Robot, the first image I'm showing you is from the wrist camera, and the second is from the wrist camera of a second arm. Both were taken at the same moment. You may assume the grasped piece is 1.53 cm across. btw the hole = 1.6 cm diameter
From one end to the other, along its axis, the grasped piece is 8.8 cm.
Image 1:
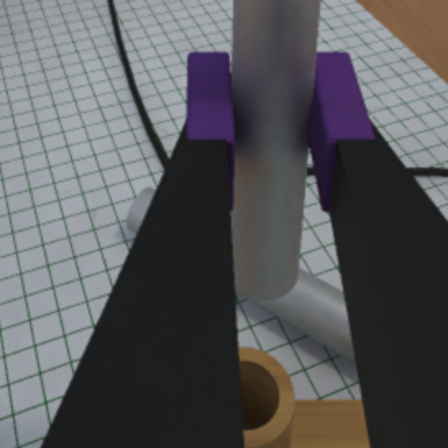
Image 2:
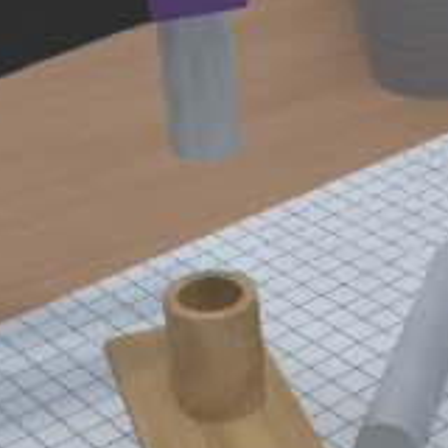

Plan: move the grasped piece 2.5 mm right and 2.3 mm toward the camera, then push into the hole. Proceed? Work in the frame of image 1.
Not yet. That move goes the wrong way. Move the grasped piece 2.5 mm left and 2.3 mm toward the camera. Then push it straight in.
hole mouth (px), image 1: [244, 393]
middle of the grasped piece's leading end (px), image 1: [262, 268]
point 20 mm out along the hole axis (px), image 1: [247, 335]
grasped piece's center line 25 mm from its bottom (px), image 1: [267, 178]
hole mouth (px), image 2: [210, 294]
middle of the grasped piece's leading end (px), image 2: [204, 145]
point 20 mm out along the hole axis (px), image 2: [201, 217]
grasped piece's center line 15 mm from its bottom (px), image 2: [197, 78]
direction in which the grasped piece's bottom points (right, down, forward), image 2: [0.05, 0.76, 0.65]
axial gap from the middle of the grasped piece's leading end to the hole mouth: 38.1 mm
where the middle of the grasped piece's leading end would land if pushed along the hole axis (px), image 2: [221, 298]
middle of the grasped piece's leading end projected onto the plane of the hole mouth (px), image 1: [256, 385]
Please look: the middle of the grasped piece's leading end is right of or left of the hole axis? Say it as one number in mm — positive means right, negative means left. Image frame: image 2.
2.5
